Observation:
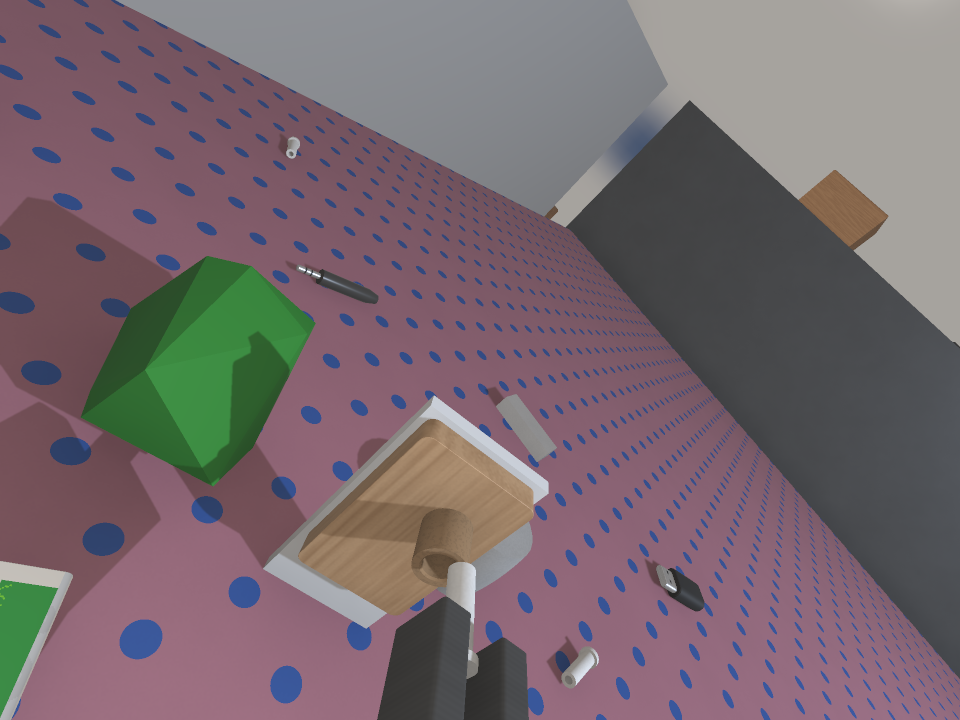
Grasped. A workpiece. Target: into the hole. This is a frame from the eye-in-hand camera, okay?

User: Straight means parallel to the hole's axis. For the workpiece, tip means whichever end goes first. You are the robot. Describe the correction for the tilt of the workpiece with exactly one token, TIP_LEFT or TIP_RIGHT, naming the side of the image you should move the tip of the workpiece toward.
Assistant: TIP_RIGHT

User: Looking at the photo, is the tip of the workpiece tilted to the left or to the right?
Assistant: To the left.

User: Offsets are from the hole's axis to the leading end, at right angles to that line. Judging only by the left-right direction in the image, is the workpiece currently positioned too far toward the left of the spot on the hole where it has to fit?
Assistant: No

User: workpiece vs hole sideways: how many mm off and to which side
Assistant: 5.5 mm, right

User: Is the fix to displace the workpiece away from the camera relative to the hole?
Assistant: Yes
